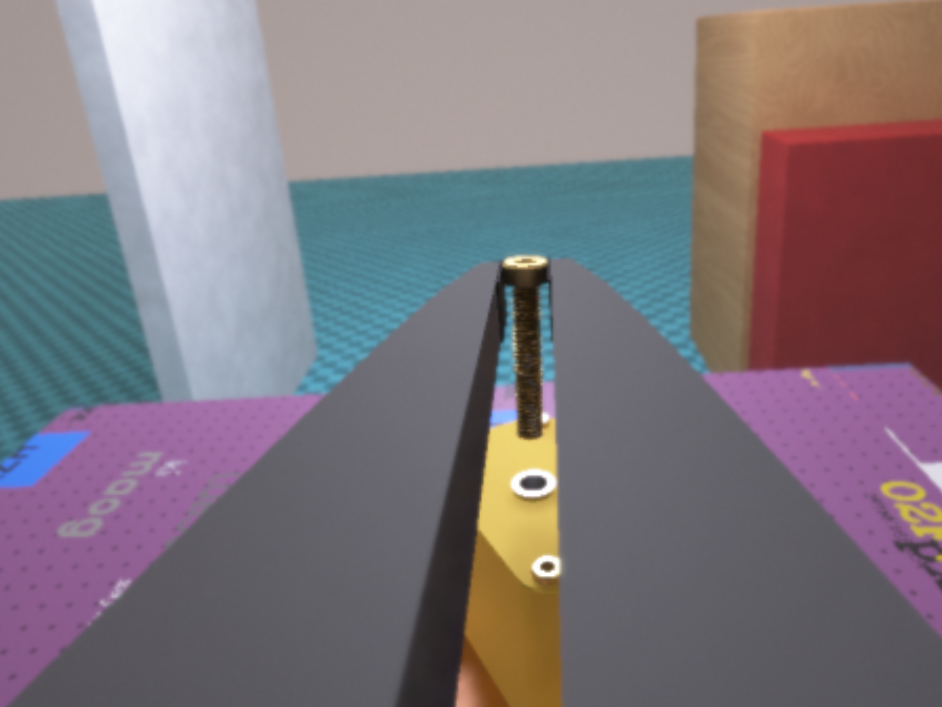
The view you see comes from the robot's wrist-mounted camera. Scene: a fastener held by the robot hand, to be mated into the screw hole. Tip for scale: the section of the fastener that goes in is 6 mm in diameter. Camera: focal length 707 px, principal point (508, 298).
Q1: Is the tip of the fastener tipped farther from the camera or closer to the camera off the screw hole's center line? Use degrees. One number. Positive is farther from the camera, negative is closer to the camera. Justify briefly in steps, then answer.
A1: If it were straight, the fastener would be seen about 59° from end-on
It's seen about 64° from end-on
Its top leans 64 - 59 = 5° farther from the camera, so its tip points closer to the camera
Final answer: -5

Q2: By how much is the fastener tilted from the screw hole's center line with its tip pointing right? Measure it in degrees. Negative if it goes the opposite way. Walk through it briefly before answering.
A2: Tip at (530, 434)
30 mm back along its center line: (526, 299)
If it were straight, that would be at (521, 303)
The difference has a component of 5.1 px right
At about 4.97 px/mm, that's 5.1 / 4.97 = 1.0 mm
Its top leans asin(1.0 / 30) = 2° that way, so its tip points left
Final answer: -2

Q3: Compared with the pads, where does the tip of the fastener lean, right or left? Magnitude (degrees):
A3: Left, 2°

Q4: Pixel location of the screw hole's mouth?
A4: (533, 482)

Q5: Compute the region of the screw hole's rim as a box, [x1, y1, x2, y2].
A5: [518, 474, 548, 491]

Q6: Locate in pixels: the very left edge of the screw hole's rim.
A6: (518, 483)

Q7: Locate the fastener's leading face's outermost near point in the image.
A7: (530, 440)

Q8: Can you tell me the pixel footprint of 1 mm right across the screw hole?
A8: 4.5

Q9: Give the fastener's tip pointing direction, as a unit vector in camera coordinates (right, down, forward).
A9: [0.03, 0.97, 0.26]

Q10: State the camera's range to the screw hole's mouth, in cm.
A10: 16.1 cm

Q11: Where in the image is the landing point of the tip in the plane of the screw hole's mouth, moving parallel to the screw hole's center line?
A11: (533, 483)
